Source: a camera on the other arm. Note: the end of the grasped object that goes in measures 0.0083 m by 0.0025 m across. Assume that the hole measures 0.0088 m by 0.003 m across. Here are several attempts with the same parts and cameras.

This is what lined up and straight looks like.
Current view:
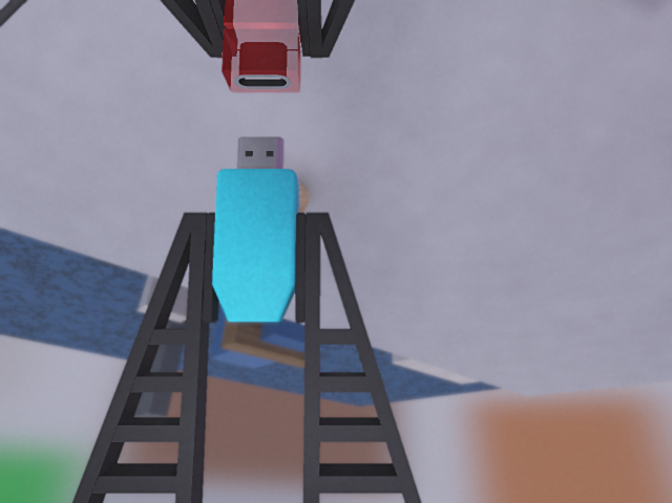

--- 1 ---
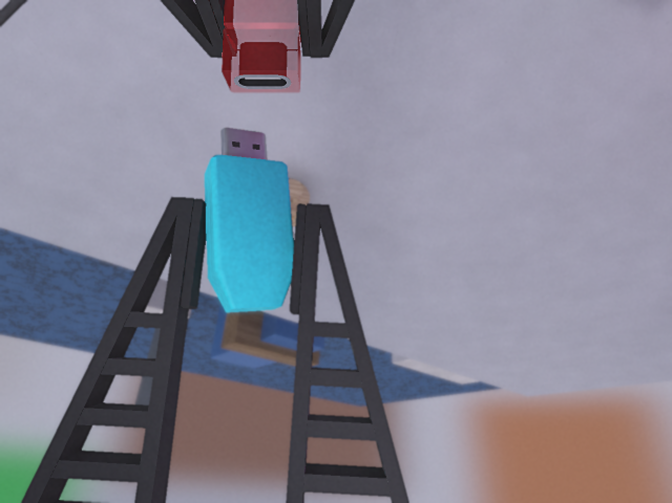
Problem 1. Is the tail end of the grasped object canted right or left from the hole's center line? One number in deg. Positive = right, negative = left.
5
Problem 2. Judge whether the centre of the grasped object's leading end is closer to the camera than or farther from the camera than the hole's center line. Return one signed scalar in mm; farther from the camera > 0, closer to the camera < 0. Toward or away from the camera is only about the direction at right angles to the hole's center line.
1.7
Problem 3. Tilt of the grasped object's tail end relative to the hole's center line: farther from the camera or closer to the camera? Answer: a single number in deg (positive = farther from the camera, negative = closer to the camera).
-6
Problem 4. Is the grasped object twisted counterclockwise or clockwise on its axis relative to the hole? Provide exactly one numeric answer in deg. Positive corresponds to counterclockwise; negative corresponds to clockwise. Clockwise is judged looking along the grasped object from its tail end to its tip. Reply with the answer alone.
-26
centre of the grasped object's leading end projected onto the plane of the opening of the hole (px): [245, 84]
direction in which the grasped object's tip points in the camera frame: [-0.11, -0.97, 0.24]
